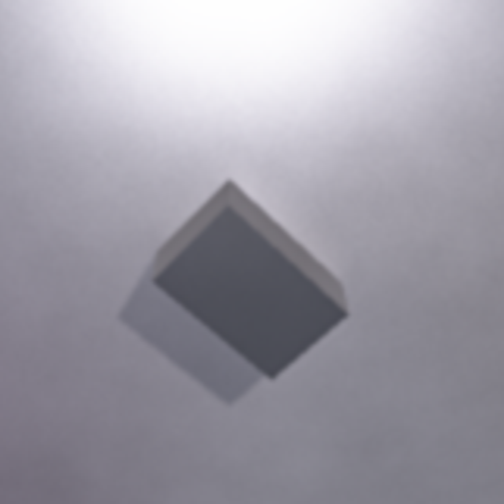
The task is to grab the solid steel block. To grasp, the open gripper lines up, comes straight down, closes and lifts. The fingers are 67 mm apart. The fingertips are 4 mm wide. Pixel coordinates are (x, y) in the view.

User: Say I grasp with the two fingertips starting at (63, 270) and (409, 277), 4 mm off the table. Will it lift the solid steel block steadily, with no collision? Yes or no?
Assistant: Yes
